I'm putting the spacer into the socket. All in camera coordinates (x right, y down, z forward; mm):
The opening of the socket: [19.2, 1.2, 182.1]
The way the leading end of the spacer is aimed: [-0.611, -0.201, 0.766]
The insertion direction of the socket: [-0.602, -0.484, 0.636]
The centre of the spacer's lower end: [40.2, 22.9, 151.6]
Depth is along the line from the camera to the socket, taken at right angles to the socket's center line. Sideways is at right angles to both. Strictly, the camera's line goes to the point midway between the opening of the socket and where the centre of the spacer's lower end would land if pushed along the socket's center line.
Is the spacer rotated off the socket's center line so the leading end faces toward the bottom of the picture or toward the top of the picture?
Down

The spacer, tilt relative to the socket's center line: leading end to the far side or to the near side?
Far side

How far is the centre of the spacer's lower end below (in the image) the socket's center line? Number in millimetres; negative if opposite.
4

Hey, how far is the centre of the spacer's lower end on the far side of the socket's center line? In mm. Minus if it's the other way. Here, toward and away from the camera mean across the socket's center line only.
-5
